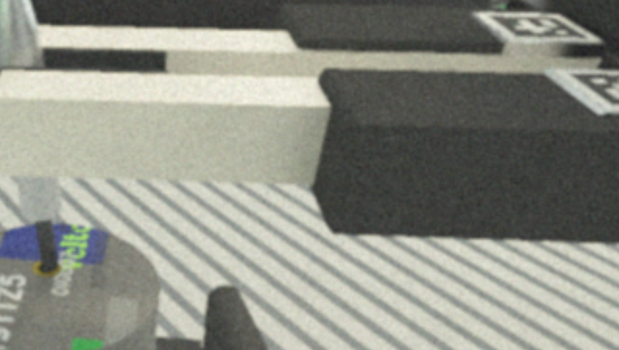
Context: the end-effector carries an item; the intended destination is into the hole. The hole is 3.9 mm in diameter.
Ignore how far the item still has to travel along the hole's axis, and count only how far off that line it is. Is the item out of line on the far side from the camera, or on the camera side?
On the camera side, 1.9 mm.
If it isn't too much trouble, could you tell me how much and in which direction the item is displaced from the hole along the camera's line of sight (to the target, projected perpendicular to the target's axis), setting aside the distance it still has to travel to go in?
1.9 mm toward the camera
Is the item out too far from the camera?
No
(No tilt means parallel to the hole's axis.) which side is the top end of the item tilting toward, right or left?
left
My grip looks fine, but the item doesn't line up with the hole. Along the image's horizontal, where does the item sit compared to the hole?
To the right of it.
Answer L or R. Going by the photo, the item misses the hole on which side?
R
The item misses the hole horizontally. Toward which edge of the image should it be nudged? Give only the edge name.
left
